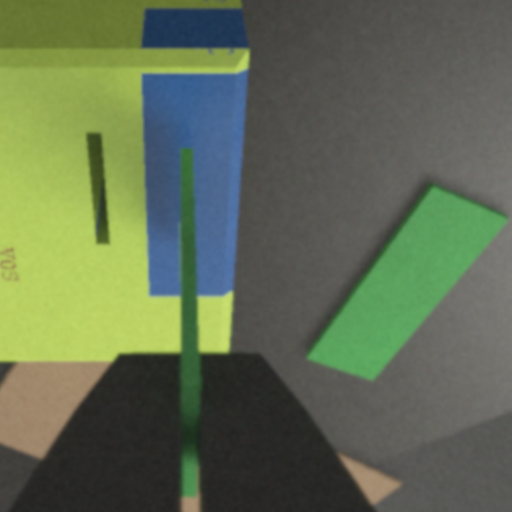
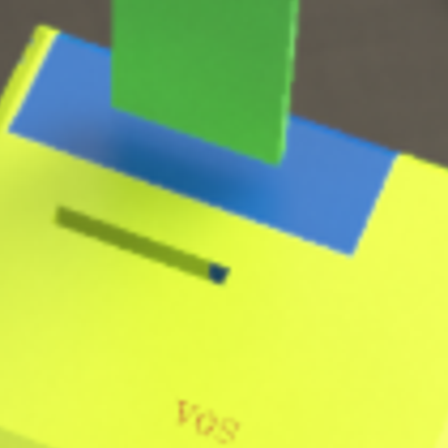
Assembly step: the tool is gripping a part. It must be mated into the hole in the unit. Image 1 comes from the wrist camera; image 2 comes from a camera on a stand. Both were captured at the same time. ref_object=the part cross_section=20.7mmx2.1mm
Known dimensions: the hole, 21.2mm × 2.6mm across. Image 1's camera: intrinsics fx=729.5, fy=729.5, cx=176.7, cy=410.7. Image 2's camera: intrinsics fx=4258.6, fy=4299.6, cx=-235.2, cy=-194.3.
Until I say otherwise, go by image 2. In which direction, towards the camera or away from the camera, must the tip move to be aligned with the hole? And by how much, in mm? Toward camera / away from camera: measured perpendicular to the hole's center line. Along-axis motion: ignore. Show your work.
Image 2: tip at (196, 130), hole at (140, 245)
Image 1: tip at (186, 204), hole at (98, 191)
Let g be the gap along the axis, d the offset away from image 2's camera, and s the offset to the right in image 2
s ≈ 5.7 mm
In image 2 it looks 13.4 mm out along the axis: 0.53 g + 0.85 d - 0.01 s = 13.4
In image 1 it looks -0.5 mm out along the axis: 0.5 g - 0.44 d + 0.74 s = -0.5
Solving: g = 2.9 mm, d = 14.0 mm
Final answer: Towards, 14.0 mm
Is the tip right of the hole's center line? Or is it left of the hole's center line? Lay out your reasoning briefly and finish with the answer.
Tip at (196, 130), hole at (140, 245)
Gap along the axis ≈ 2.9 mm
Pushed straight in, it lands at (195, 144)
Its miss has a component of 50.2 px right
Scale that way ≈ 8.74 px/mm
Offset = 50.2 / 8.74 = 5.7 mm
Final answer: Right
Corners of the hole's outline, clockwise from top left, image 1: (85, 132), (101, 132), (110, 244), (96, 244)
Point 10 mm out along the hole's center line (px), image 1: (94, 223)
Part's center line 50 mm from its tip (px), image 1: (189, 418)
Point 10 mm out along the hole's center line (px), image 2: (142, 198)
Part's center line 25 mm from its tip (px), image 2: (204, 5)
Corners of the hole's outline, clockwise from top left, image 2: (58, 204), (231, 268), (223, 286), (49, 222)
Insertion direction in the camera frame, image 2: [0.05, 0.61, 0.79]
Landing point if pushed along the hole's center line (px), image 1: (185, 196)
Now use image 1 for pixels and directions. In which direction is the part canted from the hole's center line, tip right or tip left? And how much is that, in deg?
0 degrees
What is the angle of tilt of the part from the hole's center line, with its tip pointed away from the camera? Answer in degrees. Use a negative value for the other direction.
0
